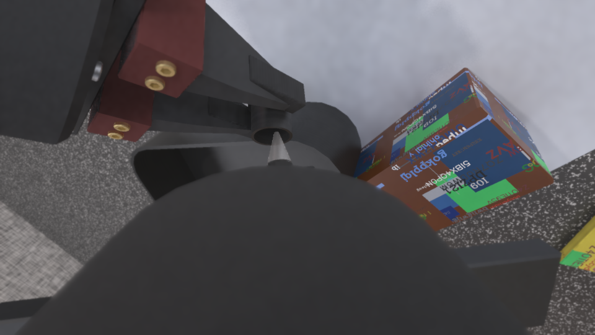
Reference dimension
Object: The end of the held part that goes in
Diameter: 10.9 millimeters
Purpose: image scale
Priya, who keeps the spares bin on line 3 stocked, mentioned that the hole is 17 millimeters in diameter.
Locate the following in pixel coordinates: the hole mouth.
[271, 136]
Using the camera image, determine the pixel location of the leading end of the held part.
[276, 132]
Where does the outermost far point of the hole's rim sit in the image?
[272, 144]
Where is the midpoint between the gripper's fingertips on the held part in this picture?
[281, 181]
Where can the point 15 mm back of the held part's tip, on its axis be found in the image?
[279, 163]
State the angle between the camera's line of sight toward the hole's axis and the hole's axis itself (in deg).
63 degrees
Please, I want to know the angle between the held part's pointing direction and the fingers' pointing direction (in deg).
51 degrees
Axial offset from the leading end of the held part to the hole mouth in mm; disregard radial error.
0 mm
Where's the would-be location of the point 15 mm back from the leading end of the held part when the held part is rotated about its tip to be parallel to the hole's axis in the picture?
[277, 163]
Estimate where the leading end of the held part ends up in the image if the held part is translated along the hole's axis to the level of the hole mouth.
[276, 132]
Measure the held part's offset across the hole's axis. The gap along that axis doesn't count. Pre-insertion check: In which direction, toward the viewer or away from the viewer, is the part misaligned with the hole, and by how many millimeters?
Toward the viewer, 4 mm
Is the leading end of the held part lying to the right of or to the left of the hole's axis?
right
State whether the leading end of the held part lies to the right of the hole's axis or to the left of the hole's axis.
right
